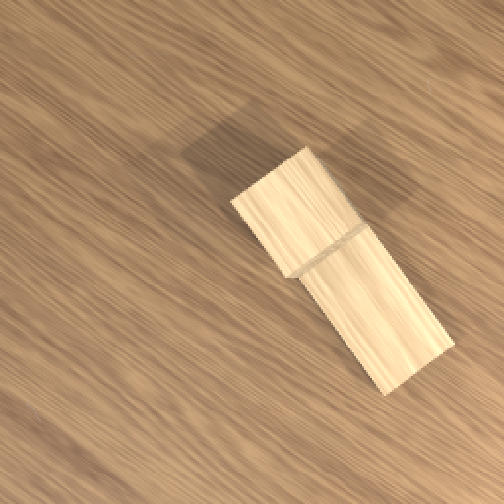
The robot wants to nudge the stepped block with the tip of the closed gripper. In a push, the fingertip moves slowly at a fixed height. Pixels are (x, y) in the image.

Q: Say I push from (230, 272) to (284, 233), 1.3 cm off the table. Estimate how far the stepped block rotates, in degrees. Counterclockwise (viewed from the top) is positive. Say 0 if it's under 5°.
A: -15
